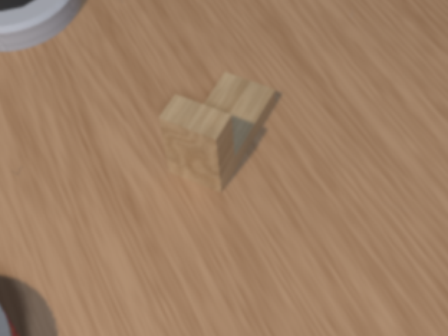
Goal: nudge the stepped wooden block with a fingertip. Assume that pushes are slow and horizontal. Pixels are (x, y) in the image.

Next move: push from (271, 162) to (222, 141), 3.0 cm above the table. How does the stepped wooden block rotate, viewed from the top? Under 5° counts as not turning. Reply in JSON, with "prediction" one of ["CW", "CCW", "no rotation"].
{"prediction": "CW"}
